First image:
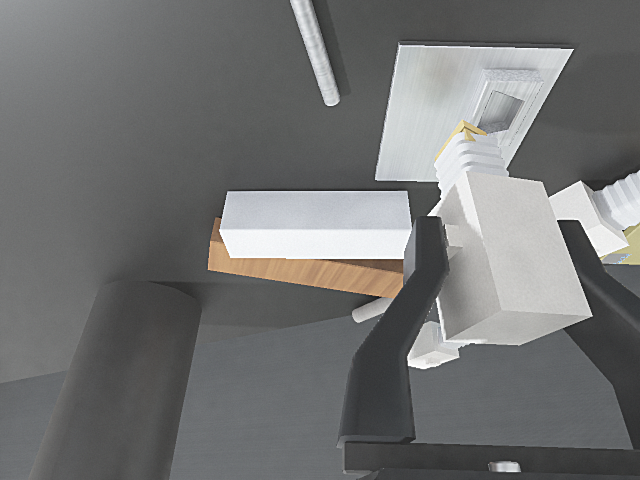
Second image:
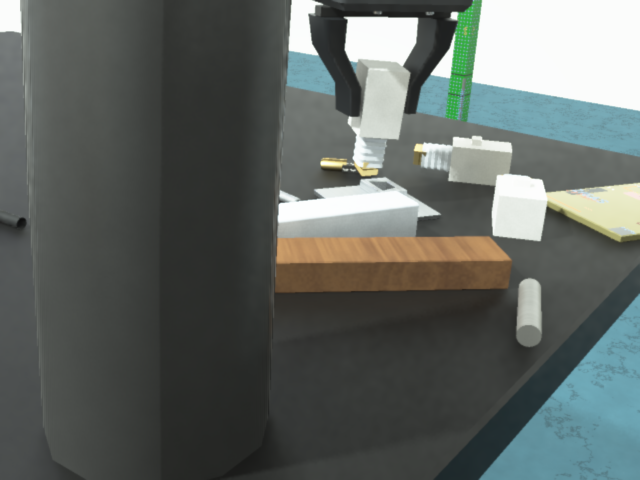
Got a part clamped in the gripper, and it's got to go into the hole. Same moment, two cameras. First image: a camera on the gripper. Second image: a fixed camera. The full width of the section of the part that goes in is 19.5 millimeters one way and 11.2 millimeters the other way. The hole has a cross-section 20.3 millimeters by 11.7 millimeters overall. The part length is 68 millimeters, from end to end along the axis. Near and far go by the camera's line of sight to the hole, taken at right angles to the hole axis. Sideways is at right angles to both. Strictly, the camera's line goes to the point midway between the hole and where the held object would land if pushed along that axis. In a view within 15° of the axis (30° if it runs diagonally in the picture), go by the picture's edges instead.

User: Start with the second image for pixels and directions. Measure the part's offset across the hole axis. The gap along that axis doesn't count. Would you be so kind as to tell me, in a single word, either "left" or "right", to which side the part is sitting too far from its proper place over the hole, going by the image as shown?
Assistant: left
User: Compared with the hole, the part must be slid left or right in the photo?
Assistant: Right
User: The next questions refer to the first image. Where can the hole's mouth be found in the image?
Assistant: (499, 116)
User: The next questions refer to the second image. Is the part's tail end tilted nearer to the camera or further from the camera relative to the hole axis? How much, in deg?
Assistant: nearer, 3 deg
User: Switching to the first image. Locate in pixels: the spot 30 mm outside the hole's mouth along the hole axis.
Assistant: (520, 177)
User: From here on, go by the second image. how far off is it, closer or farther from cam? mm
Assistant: closer, 9.3 mm
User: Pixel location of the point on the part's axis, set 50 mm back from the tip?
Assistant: (378, 94)
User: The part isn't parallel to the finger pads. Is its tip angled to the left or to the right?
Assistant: left
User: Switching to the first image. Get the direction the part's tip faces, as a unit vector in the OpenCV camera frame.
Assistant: [-0.02, -0.87, 0.50]
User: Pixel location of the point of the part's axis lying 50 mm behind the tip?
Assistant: (495, 270)
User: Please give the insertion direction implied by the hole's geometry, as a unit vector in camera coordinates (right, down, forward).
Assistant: [0.03, -0.83, 0.56]
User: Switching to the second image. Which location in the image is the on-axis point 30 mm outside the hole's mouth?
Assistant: (387, 139)
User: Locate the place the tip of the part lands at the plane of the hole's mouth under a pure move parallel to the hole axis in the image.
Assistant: (364, 187)
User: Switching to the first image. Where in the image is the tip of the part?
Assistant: (461, 141)
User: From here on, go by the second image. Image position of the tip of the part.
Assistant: (366, 171)
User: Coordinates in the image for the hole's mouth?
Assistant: (383, 184)
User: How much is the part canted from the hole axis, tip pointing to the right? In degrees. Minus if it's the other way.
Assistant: -4
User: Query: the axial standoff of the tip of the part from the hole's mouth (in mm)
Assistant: 11.0 mm
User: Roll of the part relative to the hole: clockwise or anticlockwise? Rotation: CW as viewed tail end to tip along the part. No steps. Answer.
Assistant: clockwise
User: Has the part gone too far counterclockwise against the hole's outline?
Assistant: No
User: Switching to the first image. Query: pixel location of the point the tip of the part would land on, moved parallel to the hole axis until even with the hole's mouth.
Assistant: (456, 120)
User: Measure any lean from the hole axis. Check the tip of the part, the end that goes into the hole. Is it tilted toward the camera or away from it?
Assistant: Toward the camera
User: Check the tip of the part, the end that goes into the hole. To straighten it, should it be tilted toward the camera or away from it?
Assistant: Away from it
